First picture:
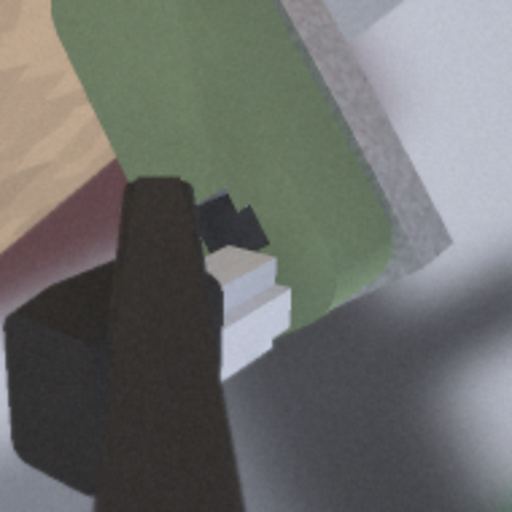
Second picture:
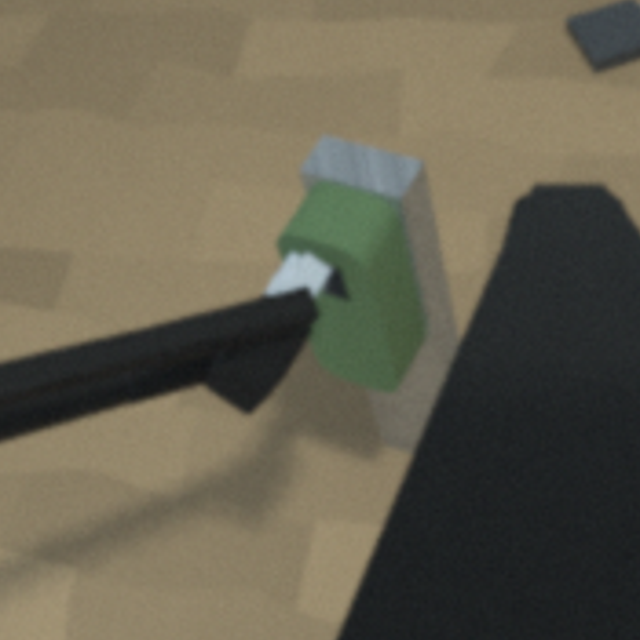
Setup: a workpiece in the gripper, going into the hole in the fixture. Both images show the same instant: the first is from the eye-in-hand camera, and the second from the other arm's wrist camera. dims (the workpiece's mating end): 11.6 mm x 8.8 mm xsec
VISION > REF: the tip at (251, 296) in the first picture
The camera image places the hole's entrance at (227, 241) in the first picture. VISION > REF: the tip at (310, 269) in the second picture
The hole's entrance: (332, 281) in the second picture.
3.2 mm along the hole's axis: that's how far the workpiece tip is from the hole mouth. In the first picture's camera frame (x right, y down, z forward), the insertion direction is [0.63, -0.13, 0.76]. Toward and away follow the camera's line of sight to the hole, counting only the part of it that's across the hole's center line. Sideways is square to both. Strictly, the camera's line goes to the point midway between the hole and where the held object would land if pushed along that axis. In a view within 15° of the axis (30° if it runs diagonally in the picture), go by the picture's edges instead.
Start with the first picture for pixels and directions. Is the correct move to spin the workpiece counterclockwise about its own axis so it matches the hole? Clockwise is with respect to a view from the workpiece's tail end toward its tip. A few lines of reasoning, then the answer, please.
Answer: Across its tip, its midline runs from (249, 339) to (253, 250)
Matched to the hole, that would run from (273, 339) to (229, 253)
So it's rolled about 35° clockwise
Answer: yes
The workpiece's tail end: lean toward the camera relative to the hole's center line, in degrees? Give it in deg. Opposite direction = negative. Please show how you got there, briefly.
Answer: If it were straight, the workpiece would be seen about 39° from end-on
It's seen about 39° from end-on
Its tail end leans 39 - 39 = 0°
Answer: 0
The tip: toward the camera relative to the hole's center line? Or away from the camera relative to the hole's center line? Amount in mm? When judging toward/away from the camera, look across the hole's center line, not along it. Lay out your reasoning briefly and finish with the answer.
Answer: The first picture: tip at (251, 296), hole at (227, 241)
The second picture: tip at (310, 269), hole at (332, 281)
Let g be the gap along the axis, d the offset away from the first picture's camera, and s the offset downward in the first picture
s ≈ 7.3 mm
In the first picture it looks 0.2 mm out along the axis: 0.62 g + 0.78 d - 0.04 s = 0.2
In the second picture it looks 0.3 mm out along the axis: 0.88 g - 0.24 d - 0.42 s = 0.3
Solving: g = 3.3 mm, d = -2.0 mm
Answer: toward, 2.0 mm
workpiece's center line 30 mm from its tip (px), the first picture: (74, 394)
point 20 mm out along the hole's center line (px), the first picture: (120, 291)
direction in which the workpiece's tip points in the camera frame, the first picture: [0.63, -0.13, 0.76]
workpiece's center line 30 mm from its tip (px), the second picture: (243, 378)
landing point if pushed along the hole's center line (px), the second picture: (317, 258)
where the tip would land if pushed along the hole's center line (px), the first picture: (266, 287)
